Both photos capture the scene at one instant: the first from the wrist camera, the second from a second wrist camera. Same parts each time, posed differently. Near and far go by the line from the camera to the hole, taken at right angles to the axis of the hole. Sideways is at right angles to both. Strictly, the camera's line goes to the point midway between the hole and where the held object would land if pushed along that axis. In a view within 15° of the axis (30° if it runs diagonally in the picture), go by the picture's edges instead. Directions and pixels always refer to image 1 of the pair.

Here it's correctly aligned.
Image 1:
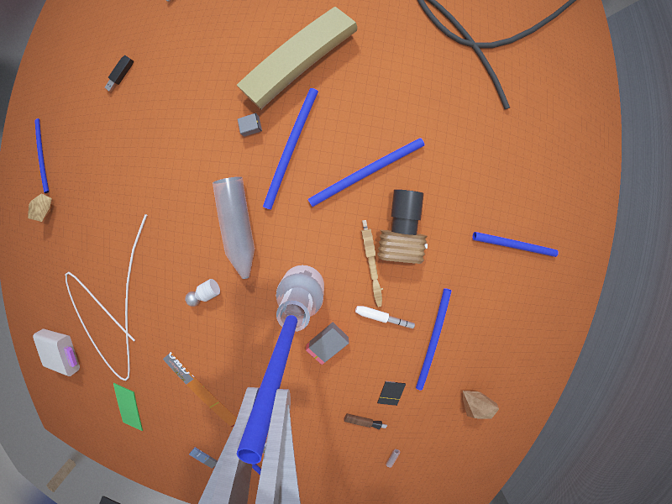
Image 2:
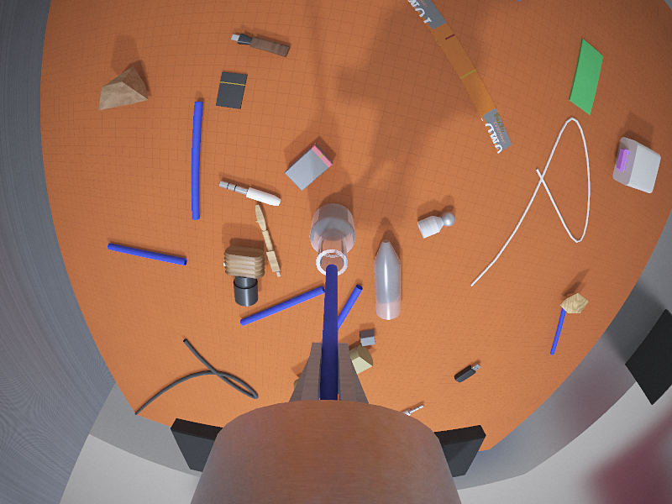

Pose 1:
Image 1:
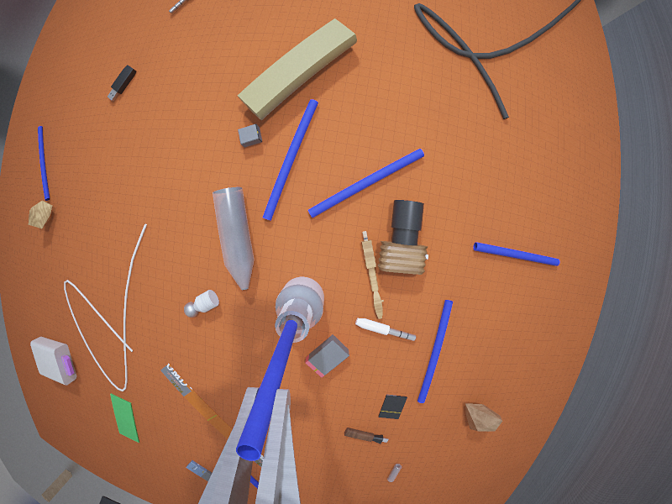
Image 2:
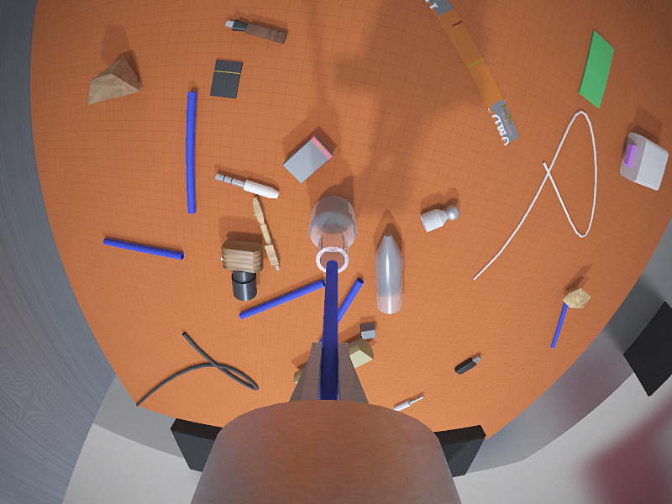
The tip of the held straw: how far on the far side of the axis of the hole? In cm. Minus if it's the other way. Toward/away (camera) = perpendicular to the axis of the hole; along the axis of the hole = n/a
-0.20
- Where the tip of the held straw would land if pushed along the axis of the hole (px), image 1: (291, 324)

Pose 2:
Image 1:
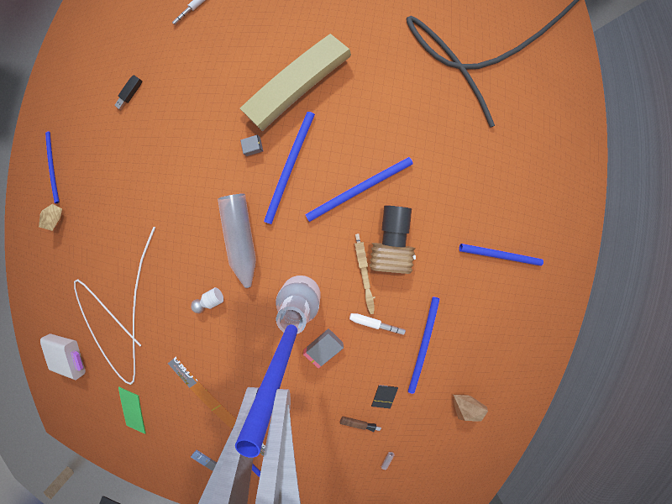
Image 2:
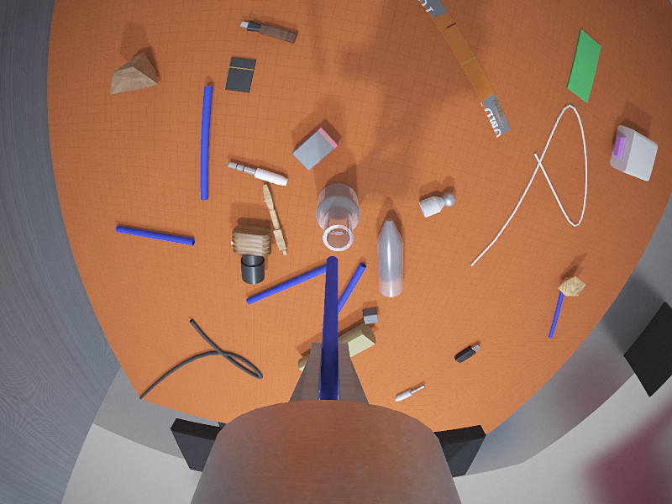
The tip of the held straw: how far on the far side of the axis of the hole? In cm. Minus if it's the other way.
-0.45
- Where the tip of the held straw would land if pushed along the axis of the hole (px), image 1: (296, 317)

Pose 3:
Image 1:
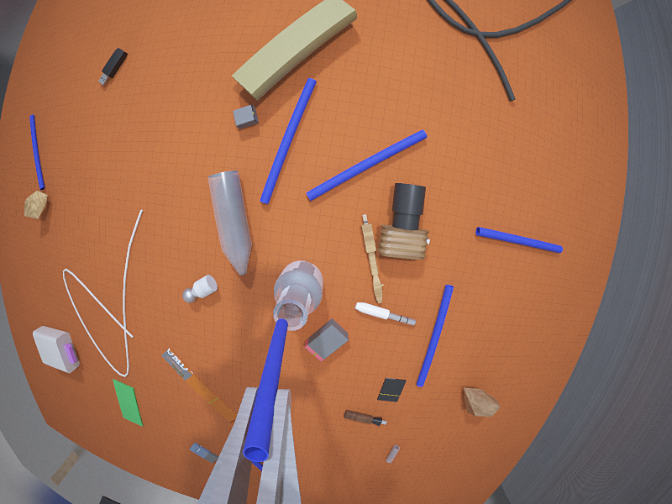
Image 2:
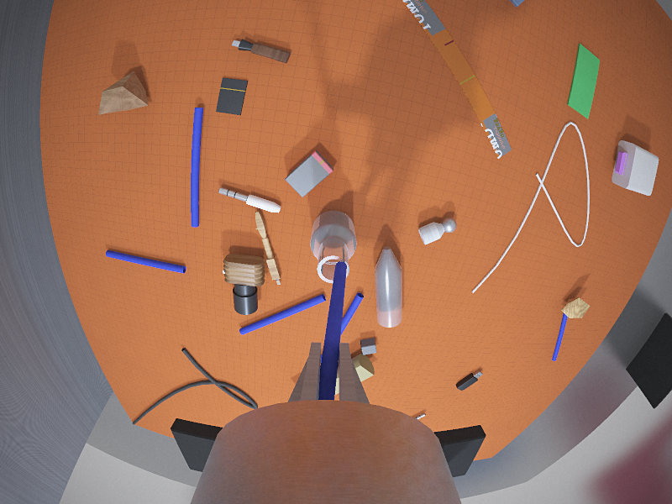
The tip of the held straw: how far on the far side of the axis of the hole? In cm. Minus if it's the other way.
0.70
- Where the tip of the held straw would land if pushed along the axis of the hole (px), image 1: (282, 322)

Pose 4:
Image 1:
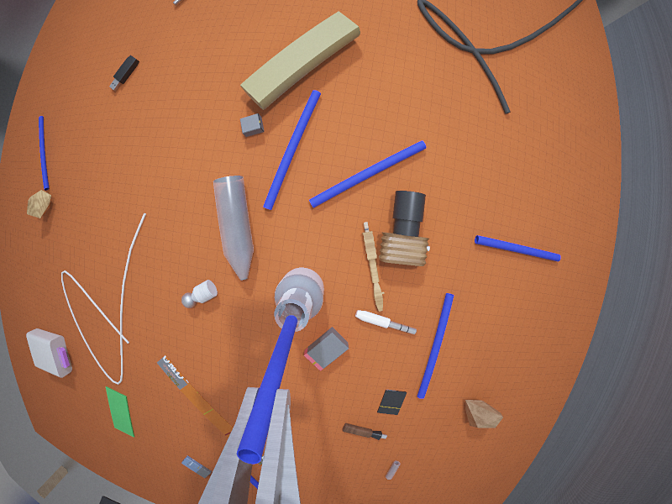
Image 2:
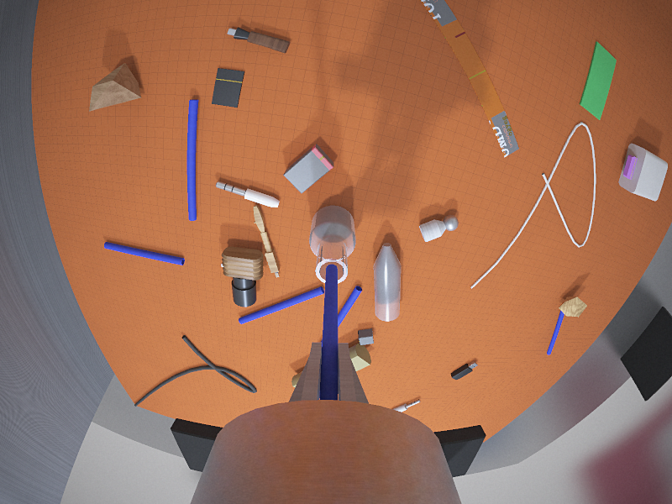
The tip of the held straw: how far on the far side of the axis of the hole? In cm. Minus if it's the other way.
0.30
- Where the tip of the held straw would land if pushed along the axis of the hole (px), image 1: (291, 320)
